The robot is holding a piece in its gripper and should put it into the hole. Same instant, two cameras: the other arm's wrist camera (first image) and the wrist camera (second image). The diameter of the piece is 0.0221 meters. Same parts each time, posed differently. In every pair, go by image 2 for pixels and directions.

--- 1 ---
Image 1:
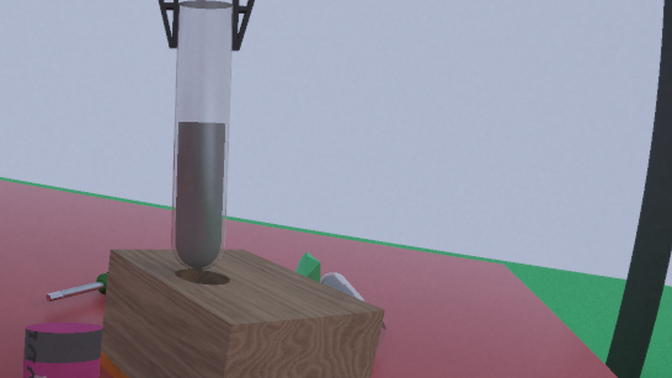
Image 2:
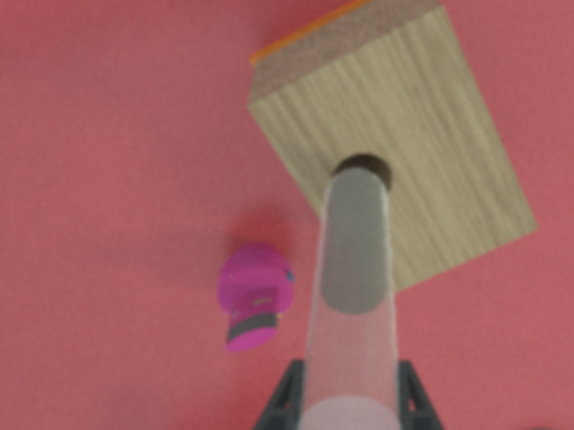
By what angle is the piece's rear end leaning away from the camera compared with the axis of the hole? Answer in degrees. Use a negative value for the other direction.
-1.3
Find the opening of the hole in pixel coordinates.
(362, 180)
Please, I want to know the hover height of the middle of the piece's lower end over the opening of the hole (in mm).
2.9 mm

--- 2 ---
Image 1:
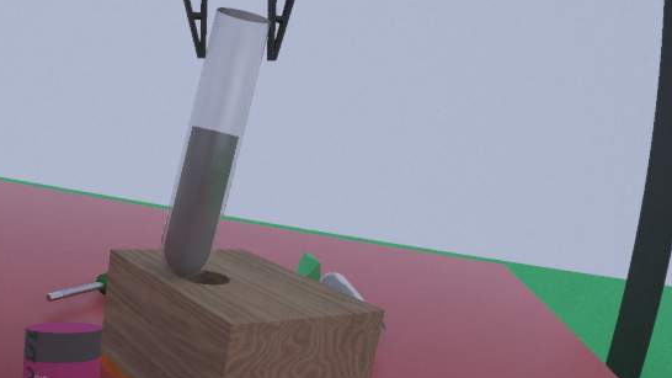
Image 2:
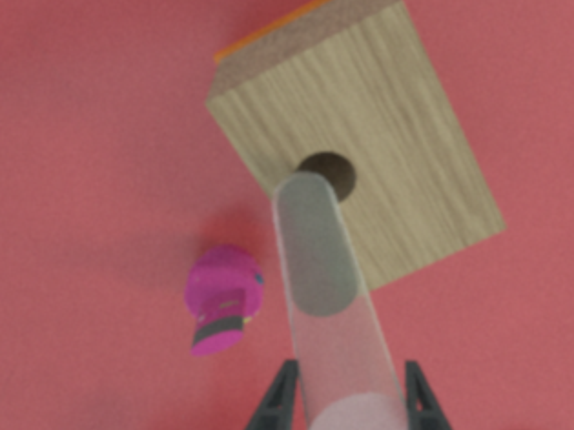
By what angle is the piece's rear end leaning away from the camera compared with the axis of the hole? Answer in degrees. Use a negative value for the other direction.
0.0
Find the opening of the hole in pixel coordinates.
(325, 179)
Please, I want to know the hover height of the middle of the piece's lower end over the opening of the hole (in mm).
0.4 mm

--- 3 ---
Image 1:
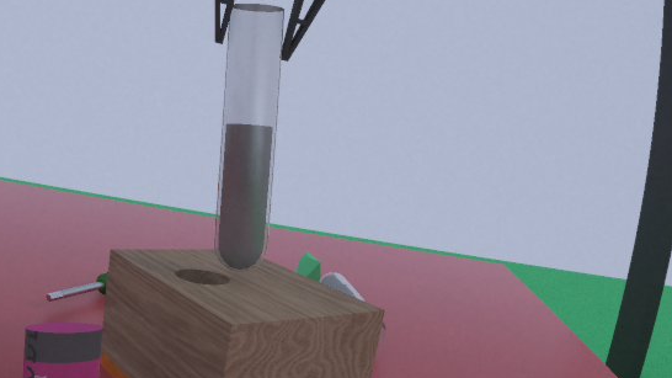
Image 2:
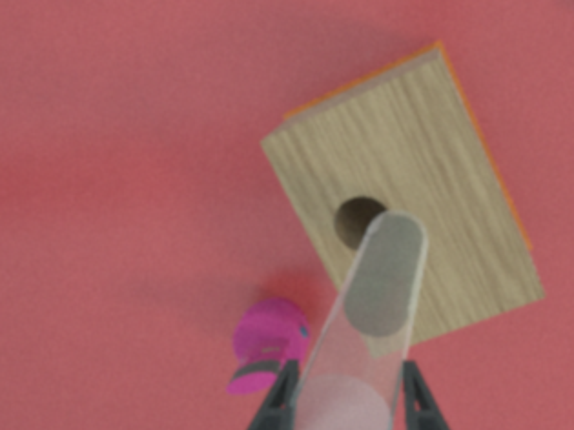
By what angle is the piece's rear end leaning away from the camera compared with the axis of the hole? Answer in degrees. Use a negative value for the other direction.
1.3
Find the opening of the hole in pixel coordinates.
(362, 224)
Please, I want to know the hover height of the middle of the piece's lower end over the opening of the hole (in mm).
4.3 mm

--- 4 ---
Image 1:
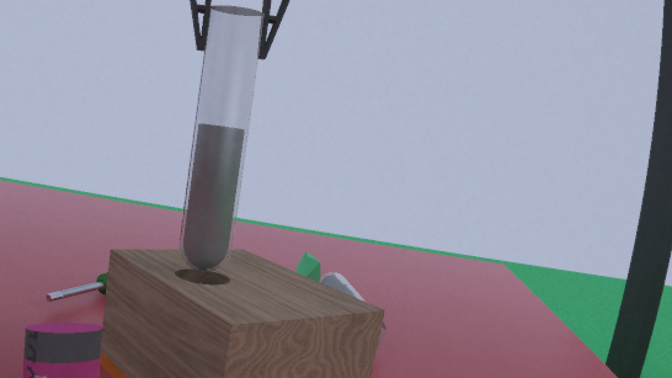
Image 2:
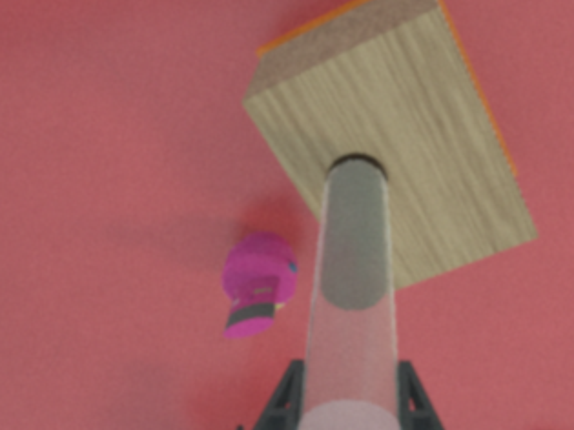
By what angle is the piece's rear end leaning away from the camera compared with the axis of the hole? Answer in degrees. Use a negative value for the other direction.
0.0
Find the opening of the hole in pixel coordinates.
(356, 179)
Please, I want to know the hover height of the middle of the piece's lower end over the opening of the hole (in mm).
2.1 mm

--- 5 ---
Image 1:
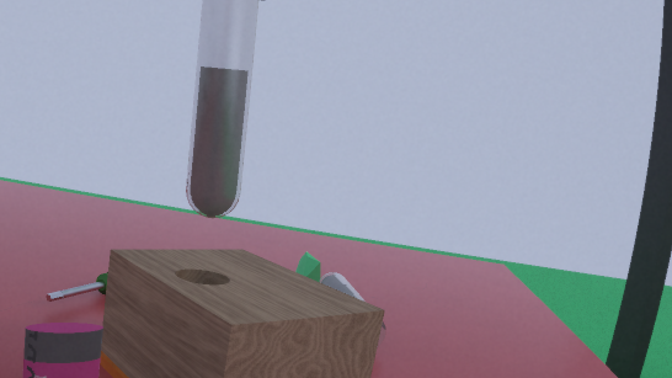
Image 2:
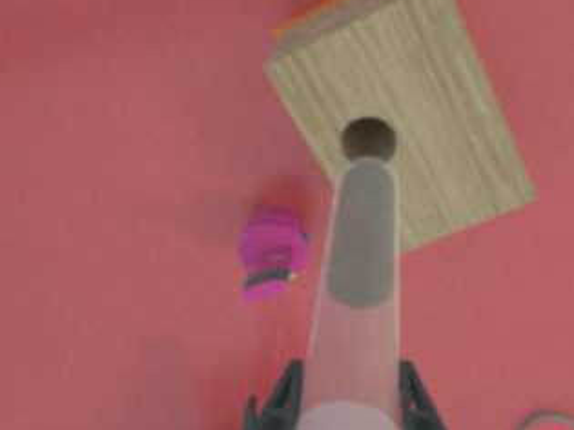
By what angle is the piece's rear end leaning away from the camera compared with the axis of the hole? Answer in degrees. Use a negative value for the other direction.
3.3
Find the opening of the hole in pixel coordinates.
(368, 142)
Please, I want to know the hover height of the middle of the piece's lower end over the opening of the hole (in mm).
25.2 mm

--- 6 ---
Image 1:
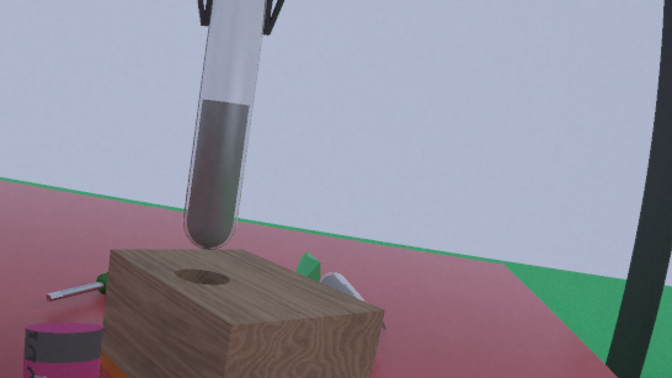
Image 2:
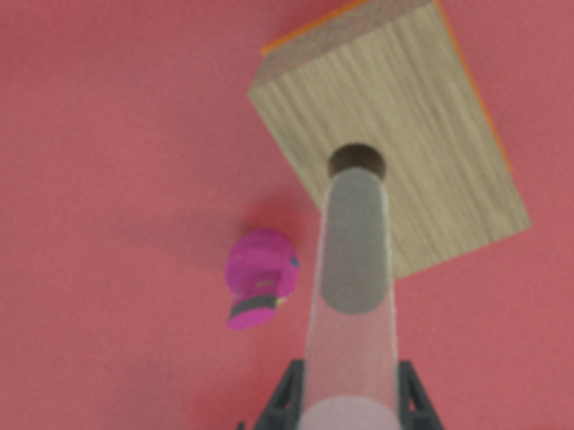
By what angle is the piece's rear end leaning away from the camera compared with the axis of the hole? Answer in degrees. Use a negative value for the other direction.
0.0
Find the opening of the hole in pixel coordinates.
(356, 169)
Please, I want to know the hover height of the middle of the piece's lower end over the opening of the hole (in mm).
11.9 mm
